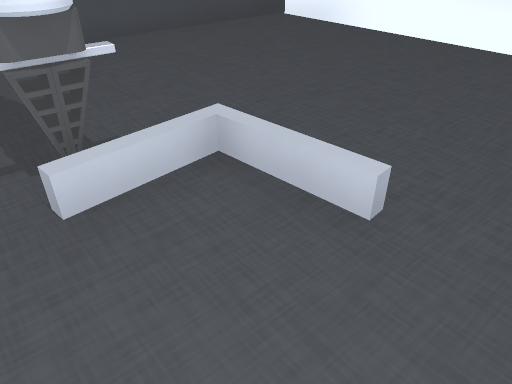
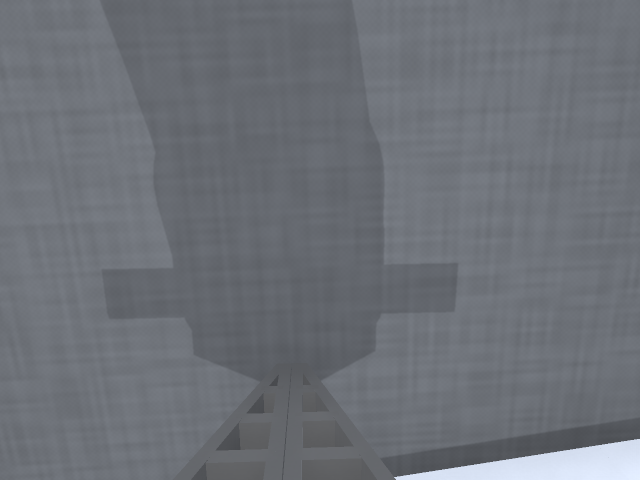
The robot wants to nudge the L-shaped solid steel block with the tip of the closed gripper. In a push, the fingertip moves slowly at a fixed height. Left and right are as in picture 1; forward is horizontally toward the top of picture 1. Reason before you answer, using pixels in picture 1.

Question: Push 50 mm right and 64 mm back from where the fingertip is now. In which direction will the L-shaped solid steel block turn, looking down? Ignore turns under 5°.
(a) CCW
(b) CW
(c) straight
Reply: Center of mass: [219, 155]
Path: [71, 159] to [111, 206]
Looking along the push, its line passes 84 mm right of the center of mass.
Pushing on the right turns it counterclockwise.
Answer: a
